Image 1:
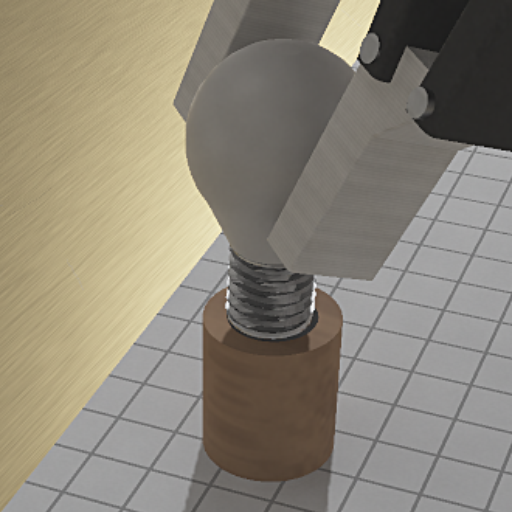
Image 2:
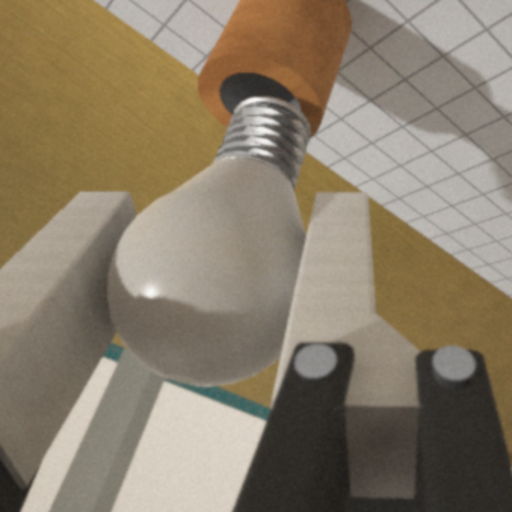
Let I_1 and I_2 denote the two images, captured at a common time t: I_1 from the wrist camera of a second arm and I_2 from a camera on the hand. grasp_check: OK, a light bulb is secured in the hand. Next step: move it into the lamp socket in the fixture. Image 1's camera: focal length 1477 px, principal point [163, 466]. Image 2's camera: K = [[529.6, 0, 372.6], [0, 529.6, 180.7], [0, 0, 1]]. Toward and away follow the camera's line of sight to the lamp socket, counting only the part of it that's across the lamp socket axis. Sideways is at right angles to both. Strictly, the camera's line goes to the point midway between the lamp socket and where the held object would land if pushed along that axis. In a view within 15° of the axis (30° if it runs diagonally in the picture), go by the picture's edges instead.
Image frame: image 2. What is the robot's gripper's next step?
Shift the light bulb 0.0041 m to the left and 0.0007 m toward the viewer. Then guide it straight in.
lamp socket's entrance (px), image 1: [272, 315]
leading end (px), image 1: [269, 315]
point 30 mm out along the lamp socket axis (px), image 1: [277, 177]
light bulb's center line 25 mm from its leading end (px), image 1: [277, 201]
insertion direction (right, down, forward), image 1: [0.02, 0.77, 0.63]
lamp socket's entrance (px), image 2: [260, 104]
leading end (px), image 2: [273, 123]
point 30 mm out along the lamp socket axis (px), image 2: [209, 221]
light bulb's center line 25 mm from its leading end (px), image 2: [239, 220]
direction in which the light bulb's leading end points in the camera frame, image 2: [0.14, -0.79, 0.60]
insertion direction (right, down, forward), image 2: [0.18, -0.79, 0.58]
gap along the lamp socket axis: 0.0028 m
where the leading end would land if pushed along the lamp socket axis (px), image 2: [277, 113]
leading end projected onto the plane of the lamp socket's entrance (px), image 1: [268, 327]
